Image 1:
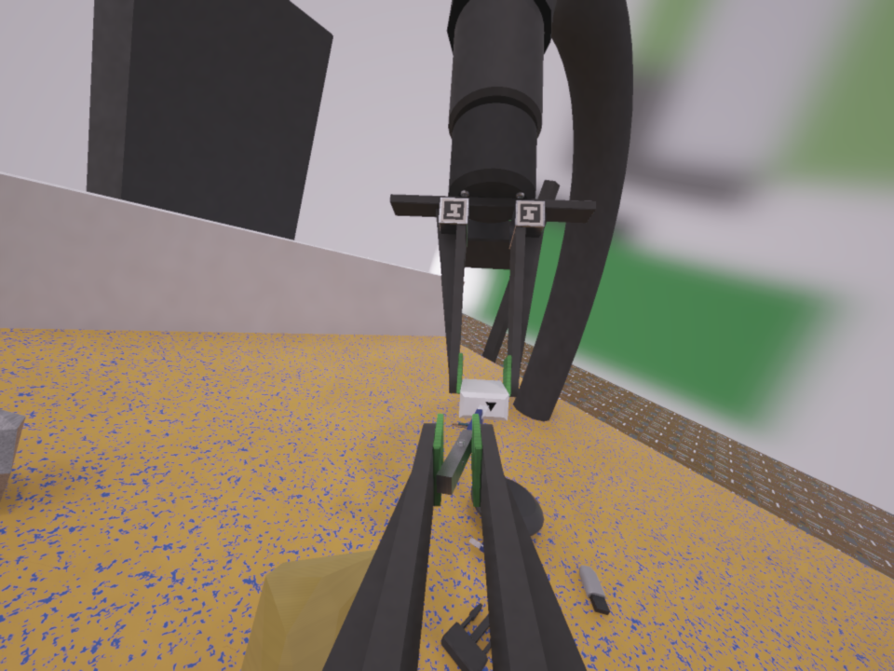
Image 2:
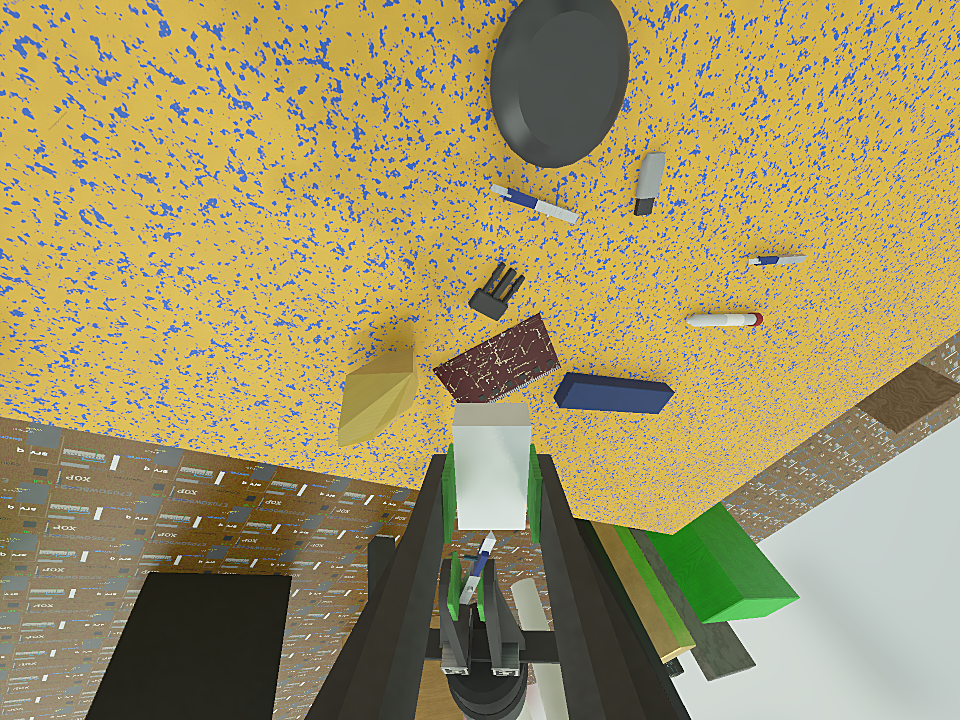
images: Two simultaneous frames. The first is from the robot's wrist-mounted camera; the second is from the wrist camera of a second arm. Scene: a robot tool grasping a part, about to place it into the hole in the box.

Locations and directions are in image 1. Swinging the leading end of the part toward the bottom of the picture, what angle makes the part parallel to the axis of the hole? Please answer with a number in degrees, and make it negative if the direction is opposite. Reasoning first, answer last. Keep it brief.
Leading end at (484, 407)
50 mm back along its center line: (455, 463)
If it were straight, that would be at (489, 441)
The difference has a component of 24.9 px toward the bottom of the picture
At about 2.88 px/mm, that's 24.9 / 2.88 = 8.6 mm
Its tail end leans asin(8.6 / 50) = 10° that way, so its leading end points toward the top of the picture
=> 10
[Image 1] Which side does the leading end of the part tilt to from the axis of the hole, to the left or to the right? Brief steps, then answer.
Leading end at (484, 407)
50 mm back along its center line: (455, 463)
If it were straight, that would be at (489, 441)
The difference has a component of 34.2 px to the left
At about 2.9 px/mm, that's 34.2 / 2.9 = 11.8 mm
Its tail end leans asin(11.8 / 50) = 14° that way, so its leading end points to the right
=> Right
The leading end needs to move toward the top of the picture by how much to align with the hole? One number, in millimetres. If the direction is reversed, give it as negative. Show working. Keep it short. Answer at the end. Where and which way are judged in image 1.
Leading end at (484, 407), hole at (490, 405)
Gap along the axis ≈ 8.1 mm
Pushed straight in, it lands at (483, 404)
Its miss has a component of 1.1 px toward the top of the picture
Scale that way ≈ 1.94 px/mm
Offset = 1.1 / 1.94 = 0.6 mm
=> -0.6
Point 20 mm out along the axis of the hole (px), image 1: (493, 415)
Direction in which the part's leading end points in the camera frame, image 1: [0.27, -0.20, 0.94]
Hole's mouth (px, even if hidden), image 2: (500, 521)
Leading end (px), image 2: (491, 536)
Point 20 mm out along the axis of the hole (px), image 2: (500, 554)
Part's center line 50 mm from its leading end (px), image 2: (467, 586)
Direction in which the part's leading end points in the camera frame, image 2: [0.23, -0.77, -0.59]
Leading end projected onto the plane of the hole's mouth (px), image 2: (491, 522)
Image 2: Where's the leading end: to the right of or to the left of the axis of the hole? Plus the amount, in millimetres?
Left, 3.8 mm
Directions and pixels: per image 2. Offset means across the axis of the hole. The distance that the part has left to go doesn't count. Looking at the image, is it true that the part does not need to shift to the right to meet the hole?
No
